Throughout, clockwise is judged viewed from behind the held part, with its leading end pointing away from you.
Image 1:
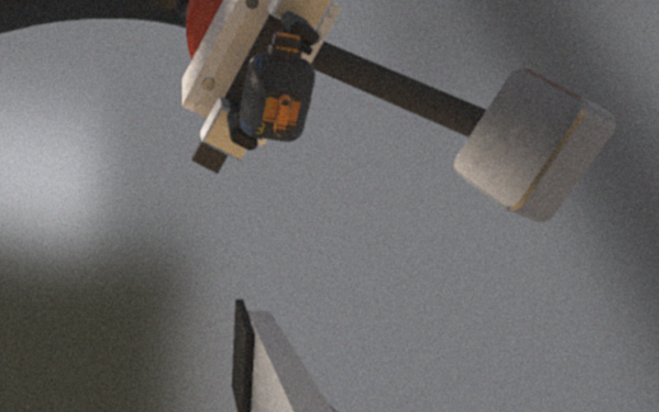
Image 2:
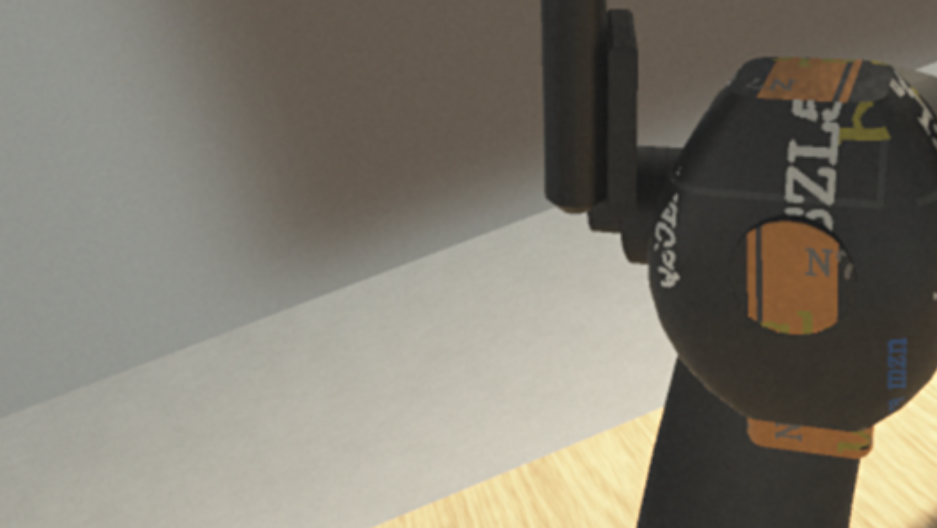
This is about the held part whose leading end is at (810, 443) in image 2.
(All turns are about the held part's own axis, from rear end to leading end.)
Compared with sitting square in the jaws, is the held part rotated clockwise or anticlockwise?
Clockwise
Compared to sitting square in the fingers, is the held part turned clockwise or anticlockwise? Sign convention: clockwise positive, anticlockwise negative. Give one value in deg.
19
